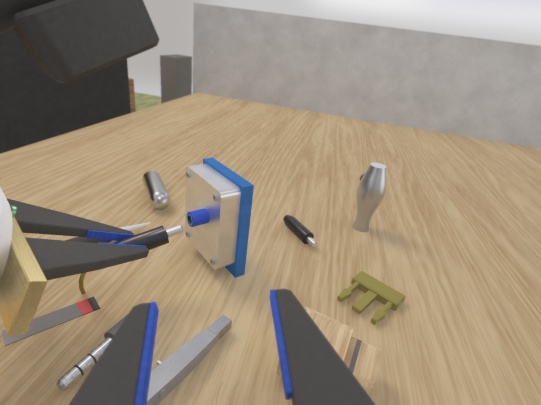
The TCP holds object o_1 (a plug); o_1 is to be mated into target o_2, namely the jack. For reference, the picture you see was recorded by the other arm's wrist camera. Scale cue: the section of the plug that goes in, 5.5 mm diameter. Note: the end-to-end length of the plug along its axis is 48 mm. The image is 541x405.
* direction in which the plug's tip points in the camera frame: [0.85, -0.32, 0.42]
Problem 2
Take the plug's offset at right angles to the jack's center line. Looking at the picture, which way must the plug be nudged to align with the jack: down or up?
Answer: Up
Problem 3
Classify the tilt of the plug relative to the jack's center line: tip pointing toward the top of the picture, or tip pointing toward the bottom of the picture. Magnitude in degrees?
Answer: up, 6°
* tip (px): [182, 228]
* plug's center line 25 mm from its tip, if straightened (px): [143, 237]
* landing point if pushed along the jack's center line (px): [192, 225]
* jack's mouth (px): [189, 219]
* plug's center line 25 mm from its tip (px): [143, 242]
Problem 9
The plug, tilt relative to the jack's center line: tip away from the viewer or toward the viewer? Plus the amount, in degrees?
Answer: toward, 11°
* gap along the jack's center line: 7.1 mm
